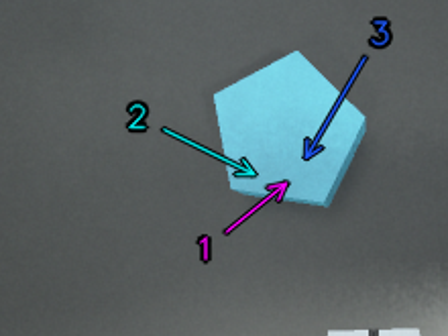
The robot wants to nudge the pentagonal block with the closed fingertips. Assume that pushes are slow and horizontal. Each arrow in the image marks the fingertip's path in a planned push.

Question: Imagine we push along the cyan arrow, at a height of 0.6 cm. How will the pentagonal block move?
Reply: It slides, and turns counterclockwise by about 20° (seen from above).
